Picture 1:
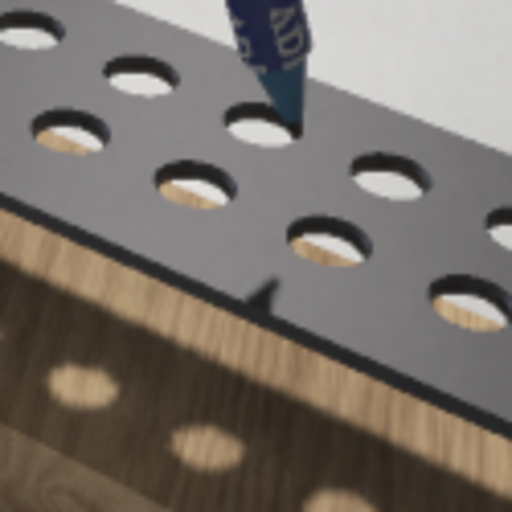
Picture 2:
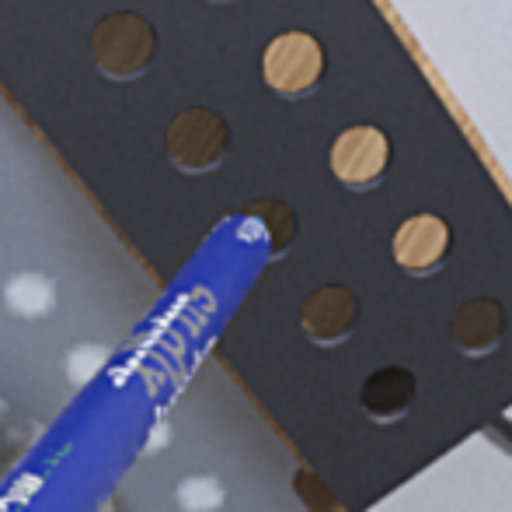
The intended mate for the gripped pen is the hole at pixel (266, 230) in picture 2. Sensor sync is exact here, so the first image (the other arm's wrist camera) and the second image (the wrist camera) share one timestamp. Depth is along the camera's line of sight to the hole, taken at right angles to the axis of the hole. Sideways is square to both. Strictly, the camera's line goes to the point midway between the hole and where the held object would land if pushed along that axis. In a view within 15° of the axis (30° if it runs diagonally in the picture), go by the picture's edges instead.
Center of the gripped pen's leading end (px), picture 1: (298, 137)
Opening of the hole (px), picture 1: (329, 240)
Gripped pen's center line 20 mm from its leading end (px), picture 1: (267, 15)
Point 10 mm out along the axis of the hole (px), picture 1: (344, 179)
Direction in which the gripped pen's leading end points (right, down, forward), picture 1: [0.30, 0.72, 0.63]
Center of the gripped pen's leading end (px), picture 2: (259, 219)
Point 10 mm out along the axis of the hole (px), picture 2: (278, 251)
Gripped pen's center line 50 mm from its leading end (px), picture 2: (180, 326)
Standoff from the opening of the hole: 13 mm
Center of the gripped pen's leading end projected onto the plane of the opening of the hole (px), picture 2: (245, 193)
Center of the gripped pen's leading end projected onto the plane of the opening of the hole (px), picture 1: (280, 216)

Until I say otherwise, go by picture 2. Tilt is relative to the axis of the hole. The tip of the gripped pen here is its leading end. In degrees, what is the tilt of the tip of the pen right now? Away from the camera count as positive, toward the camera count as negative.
+14°

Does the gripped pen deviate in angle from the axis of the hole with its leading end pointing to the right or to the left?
Right

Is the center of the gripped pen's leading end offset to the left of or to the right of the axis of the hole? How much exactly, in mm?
0 mm

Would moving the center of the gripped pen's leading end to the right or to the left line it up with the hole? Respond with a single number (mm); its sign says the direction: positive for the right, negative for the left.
0

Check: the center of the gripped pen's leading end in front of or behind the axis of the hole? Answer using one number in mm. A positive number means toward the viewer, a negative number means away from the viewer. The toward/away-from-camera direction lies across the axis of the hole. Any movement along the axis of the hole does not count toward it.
8
